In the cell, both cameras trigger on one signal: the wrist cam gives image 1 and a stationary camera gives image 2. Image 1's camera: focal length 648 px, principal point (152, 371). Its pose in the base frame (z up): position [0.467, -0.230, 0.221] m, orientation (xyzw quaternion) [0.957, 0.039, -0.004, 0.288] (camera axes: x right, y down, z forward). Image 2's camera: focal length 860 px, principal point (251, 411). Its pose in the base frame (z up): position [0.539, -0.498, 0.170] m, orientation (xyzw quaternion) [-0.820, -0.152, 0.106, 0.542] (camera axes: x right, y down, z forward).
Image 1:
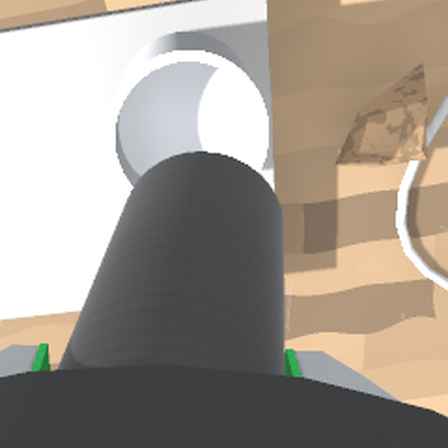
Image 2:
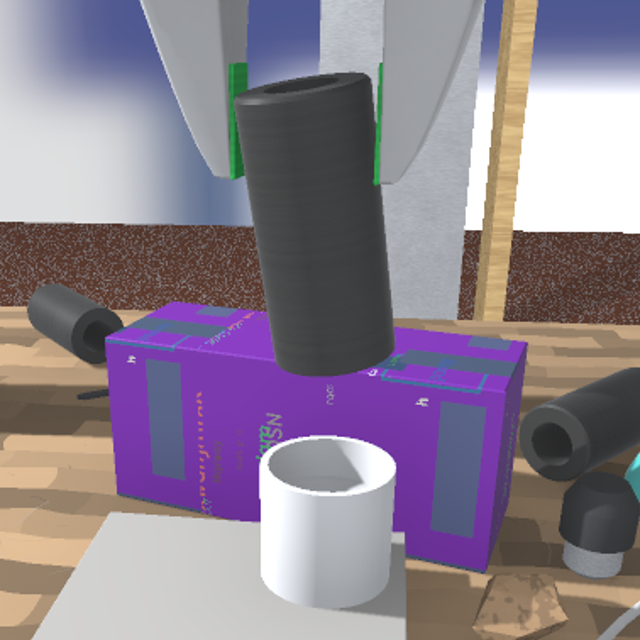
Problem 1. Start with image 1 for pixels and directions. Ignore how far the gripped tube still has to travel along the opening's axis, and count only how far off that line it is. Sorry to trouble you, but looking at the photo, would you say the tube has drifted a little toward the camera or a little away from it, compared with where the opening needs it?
away

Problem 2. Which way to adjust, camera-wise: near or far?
Near.

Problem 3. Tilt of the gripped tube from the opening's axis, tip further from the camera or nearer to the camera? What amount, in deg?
6 degrees nearer

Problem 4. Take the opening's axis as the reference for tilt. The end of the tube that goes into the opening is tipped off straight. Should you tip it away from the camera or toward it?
away

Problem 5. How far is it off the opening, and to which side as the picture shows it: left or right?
2 mm to the right

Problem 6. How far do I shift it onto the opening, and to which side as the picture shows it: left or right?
2 mm to the left

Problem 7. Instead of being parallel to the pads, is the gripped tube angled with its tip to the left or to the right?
right
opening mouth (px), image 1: (186, 140)
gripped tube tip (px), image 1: (201, 230)
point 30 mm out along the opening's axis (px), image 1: (188, 176)
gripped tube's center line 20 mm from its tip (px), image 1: (191, 281)
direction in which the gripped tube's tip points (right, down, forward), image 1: [0.15, -0.64, 0.76]
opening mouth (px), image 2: (327, 463)
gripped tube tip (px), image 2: (334, 350)
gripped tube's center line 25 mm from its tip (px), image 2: (323, 263)
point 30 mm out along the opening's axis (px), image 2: (330, 371)
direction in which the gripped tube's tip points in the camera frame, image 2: [0.16, 0.88, 0.45]
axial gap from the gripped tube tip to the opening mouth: 40 mm
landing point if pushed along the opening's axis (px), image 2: (330, 477)
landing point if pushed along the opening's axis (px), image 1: (196, 173)

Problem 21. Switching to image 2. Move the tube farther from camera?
Yes

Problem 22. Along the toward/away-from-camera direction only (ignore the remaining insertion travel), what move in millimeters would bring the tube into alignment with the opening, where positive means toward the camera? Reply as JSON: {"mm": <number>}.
{"mm": -9}
